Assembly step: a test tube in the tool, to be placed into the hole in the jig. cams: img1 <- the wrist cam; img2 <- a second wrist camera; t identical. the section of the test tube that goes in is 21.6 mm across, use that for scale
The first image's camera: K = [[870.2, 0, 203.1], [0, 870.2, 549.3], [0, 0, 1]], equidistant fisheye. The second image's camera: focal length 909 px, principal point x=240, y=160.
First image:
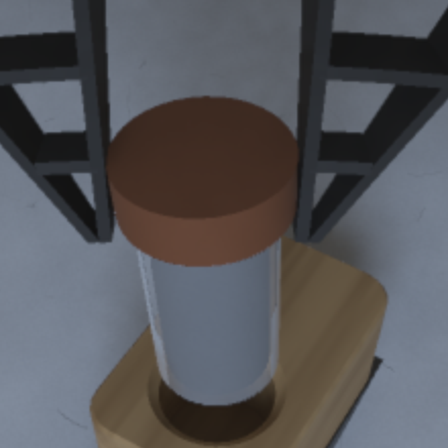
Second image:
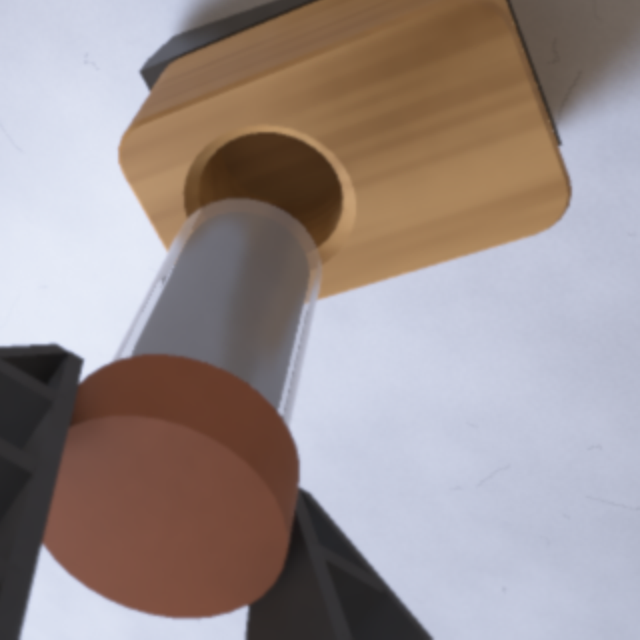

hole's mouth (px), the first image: x=217, y=386
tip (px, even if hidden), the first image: x=218, y=357
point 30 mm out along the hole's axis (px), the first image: x=217, y=285
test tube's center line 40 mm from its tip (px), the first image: x=205, y=195
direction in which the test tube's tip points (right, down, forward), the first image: [0.06, 0.39, 0.92]
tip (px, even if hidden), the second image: x=247, y=262
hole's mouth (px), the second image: x=268, y=204
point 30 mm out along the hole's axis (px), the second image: x=237, y=320
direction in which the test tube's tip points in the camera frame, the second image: [0.19, -0.42, 0.89]
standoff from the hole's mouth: 13.1 mm
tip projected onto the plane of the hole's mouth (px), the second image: x=260, y=216
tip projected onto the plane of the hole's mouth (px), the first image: x=218, y=397
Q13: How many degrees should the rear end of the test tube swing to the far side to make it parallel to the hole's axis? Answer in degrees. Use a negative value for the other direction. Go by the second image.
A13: 1
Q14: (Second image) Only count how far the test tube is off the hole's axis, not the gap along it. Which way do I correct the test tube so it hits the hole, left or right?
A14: right
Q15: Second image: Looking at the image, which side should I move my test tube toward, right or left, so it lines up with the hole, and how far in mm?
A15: Right, 0.8 mm
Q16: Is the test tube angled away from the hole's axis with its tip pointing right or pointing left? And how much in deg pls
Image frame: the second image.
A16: right, 2 degrees
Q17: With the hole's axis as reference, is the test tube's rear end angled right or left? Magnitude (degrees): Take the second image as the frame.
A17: left, 2 degrees
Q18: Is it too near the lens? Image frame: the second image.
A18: No
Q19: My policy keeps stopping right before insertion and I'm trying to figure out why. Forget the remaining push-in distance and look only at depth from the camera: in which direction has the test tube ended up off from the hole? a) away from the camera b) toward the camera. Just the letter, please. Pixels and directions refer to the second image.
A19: a
